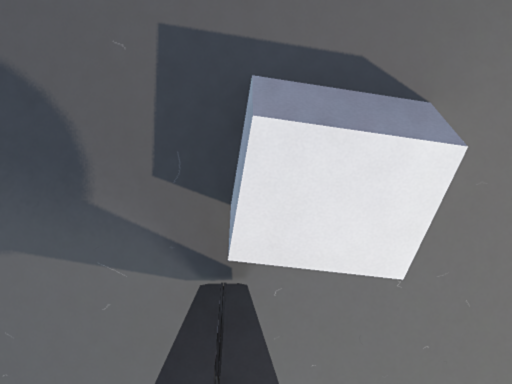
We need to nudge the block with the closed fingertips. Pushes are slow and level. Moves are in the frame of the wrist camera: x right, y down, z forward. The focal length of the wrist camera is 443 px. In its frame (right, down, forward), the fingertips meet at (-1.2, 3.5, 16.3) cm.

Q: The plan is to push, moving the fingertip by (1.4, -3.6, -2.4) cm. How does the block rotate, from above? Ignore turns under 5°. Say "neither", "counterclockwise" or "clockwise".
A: clockwise

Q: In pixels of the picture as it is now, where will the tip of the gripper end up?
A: (262, 191)

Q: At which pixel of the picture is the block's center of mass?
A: (330, 180)

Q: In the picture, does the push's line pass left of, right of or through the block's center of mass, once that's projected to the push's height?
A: Left of it

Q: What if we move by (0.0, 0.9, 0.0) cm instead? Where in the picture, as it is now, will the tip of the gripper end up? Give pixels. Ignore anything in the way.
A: (224, 313)
